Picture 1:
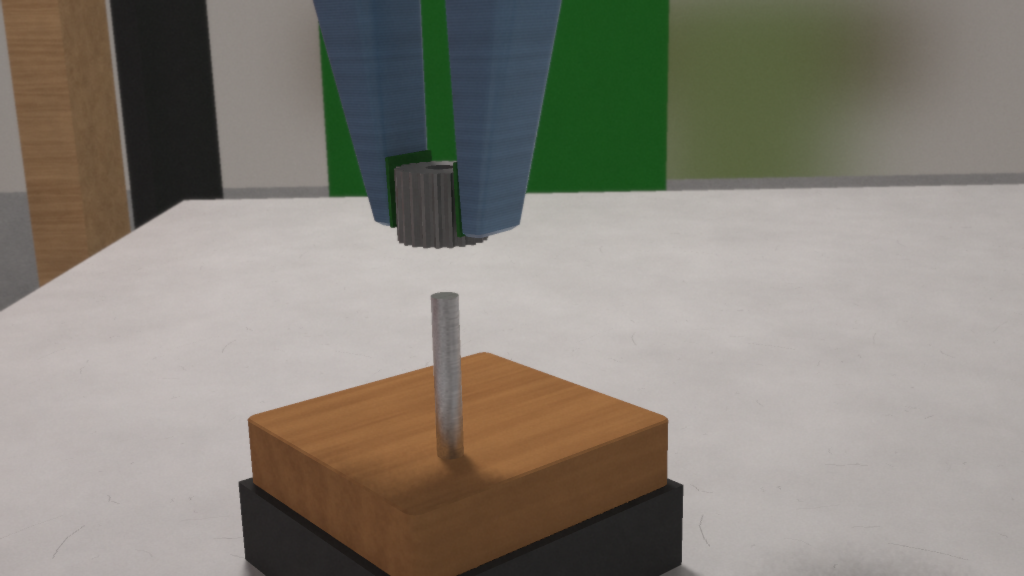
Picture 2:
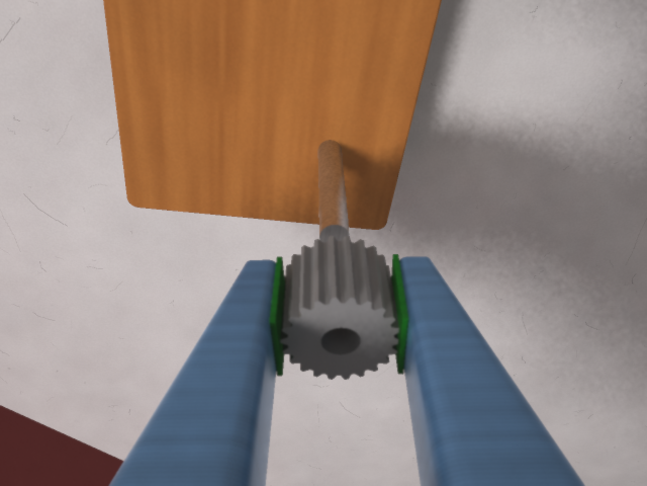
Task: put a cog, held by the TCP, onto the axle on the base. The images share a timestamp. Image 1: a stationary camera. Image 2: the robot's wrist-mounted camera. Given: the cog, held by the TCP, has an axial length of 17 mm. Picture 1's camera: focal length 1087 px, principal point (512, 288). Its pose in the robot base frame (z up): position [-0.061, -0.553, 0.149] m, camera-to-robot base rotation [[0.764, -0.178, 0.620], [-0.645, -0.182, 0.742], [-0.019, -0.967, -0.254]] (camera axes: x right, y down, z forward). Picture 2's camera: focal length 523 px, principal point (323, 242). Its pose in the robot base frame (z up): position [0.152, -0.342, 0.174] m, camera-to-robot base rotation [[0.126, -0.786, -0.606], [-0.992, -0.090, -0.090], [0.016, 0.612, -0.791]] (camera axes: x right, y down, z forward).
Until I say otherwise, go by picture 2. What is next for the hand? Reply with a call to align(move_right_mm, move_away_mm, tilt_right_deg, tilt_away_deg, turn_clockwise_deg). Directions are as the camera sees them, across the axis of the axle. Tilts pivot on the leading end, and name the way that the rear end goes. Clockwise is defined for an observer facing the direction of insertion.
align(-0.1, 0.0, 0, 0, 0)
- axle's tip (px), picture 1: (444, 295)
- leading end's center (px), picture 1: (443, 239)
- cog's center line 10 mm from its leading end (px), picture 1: (441, 196)
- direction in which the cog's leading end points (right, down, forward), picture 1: [0.02, 0.97, 0.25]
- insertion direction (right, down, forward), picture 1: [0.02, 0.97, 0.25]
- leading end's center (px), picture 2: (337, 277)
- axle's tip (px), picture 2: (334, 236)
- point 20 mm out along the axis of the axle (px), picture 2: (338, 300)
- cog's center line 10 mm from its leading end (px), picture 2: (339, 313)
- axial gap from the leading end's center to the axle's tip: 13.5 mm
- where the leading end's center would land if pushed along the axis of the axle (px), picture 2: (335, 236)
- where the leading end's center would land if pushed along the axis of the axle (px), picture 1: (445, 295)
